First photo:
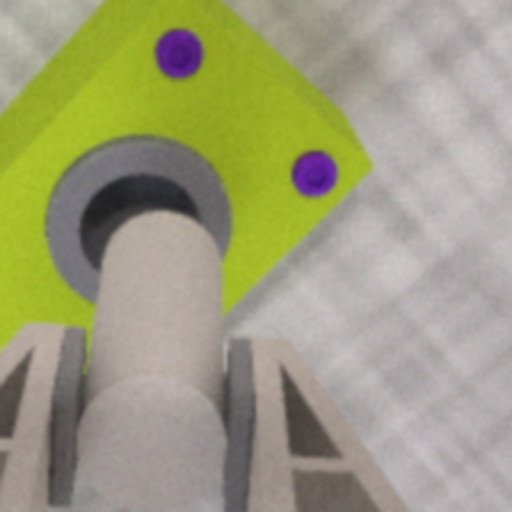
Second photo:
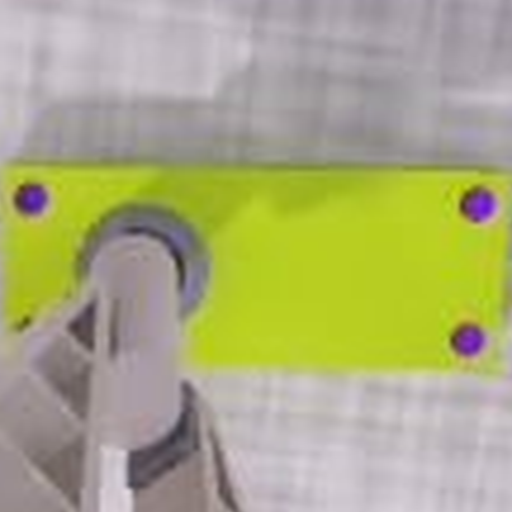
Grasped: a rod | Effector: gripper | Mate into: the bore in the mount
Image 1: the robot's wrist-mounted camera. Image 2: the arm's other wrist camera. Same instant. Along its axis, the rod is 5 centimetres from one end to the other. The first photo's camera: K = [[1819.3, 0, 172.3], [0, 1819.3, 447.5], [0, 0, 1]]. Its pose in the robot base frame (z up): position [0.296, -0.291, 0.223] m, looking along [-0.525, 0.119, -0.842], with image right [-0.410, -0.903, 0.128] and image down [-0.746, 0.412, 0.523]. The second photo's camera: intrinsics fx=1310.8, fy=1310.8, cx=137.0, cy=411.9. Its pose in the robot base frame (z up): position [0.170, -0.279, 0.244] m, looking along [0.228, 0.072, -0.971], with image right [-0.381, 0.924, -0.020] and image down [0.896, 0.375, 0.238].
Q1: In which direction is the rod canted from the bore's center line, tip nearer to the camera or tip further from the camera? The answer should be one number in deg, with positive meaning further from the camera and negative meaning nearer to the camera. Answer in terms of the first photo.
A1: +9
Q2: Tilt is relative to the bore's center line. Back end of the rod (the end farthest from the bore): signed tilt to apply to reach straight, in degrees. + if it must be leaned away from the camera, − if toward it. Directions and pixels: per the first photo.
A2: 9°
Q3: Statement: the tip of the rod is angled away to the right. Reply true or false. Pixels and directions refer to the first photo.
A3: true
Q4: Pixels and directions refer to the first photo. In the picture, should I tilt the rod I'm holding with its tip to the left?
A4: Yes
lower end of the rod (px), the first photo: (162, 268)
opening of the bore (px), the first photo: (140, 230)
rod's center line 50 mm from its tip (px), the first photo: (151, 444)
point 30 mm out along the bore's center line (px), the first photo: (171, 347)
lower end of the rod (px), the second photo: (134, 275)
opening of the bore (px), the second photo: (140, 272)
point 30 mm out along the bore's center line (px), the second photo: (137, 299)
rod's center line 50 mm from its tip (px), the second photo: (127, 400)
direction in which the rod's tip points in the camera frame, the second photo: [0.01, -0.42, 0.91]
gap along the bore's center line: 10.7 mm
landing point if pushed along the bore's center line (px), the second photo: (135, 266)
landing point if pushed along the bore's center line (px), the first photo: (151, 230)
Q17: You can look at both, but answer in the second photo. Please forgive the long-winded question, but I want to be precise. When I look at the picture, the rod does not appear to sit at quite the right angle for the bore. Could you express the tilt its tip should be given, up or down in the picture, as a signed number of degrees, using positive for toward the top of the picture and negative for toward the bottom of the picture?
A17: -11°
